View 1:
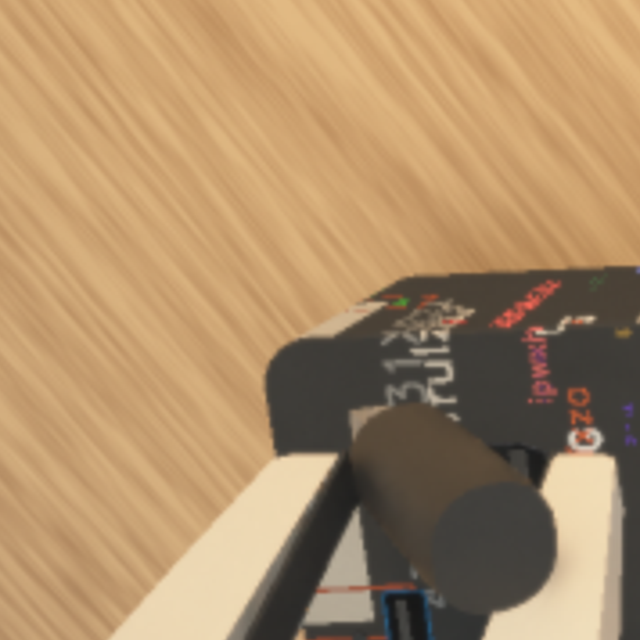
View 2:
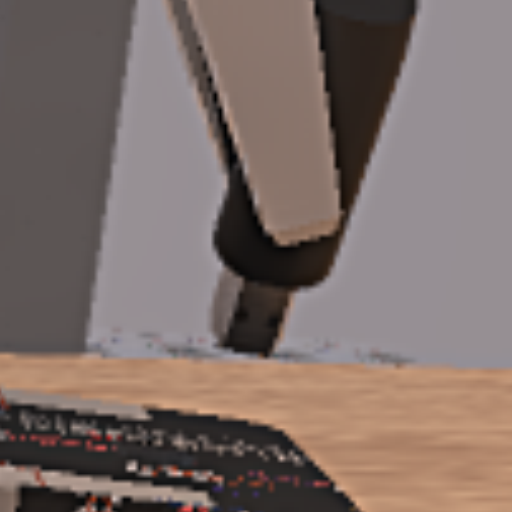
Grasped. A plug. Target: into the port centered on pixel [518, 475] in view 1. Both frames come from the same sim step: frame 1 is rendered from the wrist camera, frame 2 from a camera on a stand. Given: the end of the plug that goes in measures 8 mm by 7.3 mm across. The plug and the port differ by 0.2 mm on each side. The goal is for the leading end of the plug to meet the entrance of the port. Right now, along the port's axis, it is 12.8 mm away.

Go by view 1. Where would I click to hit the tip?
(384, 437)
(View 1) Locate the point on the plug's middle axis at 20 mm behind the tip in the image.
(424, 477)
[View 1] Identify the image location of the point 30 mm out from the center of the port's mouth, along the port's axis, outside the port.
(440, 567)
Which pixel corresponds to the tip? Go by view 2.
(245, 334)
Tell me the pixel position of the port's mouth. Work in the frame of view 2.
(154, 454)
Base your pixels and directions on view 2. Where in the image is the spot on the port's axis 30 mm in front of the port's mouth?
(195, 181)
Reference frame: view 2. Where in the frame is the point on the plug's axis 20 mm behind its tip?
(289, 198)
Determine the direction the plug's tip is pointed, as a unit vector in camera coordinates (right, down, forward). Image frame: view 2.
[-0.17, 0.77, 0.61]
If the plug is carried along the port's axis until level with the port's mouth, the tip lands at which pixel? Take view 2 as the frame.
(228, 446)
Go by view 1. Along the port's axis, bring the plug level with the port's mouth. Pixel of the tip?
(421, 406)
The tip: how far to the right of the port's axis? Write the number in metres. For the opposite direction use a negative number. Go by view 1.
-0.0119
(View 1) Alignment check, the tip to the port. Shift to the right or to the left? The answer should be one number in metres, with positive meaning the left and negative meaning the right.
-0.0119
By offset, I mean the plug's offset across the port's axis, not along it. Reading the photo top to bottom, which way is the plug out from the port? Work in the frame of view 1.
Toward the top
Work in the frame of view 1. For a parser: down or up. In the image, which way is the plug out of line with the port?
up
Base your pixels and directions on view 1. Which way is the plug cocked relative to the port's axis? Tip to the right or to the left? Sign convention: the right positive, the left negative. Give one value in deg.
-33
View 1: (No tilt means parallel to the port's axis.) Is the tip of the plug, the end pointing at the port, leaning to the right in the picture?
No
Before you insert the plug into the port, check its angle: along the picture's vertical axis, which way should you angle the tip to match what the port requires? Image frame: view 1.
Up
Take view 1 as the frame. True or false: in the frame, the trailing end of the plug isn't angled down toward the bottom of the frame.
True
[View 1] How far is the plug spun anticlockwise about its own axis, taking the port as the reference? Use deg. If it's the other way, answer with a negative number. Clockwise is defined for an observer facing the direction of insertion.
-3
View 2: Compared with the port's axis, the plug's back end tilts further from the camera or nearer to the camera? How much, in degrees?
32° nearer
